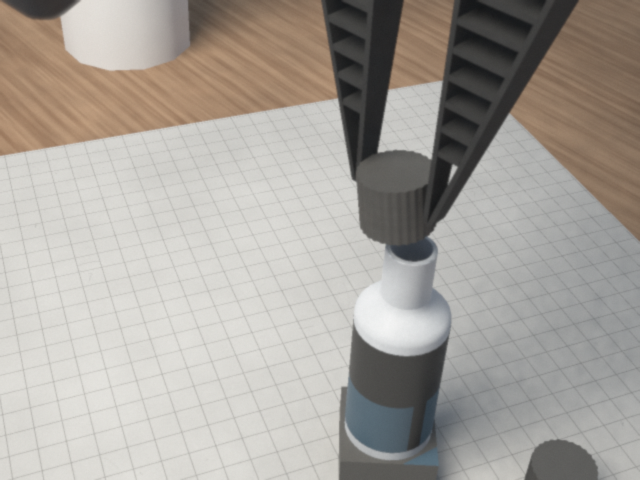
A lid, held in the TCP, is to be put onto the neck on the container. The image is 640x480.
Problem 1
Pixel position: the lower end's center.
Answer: (398, 222)
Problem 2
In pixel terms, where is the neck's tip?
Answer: (411, 247)
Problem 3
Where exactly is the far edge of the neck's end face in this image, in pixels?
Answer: (413, 231)
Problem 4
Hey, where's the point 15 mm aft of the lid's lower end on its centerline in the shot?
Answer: (396, 179)
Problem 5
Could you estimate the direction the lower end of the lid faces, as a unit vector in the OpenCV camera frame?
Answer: [0.08, 0.80, 0.59]
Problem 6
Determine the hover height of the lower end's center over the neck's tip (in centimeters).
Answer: 0.86 cm
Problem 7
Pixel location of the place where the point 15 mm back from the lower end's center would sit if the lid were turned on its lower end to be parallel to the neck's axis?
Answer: (402, 181)
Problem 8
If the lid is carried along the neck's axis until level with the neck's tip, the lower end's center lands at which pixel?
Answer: (395, 244)
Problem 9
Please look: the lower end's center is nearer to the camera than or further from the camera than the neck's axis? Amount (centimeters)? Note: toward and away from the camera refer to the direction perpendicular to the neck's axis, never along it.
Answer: Further, 0.06 cm
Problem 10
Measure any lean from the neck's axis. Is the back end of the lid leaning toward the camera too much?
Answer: No
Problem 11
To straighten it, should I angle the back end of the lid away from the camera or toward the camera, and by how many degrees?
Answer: Toward the camera, 2 degrees
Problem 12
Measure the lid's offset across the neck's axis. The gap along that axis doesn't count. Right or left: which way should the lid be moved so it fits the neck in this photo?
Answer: right
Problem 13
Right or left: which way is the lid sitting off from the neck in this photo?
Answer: left
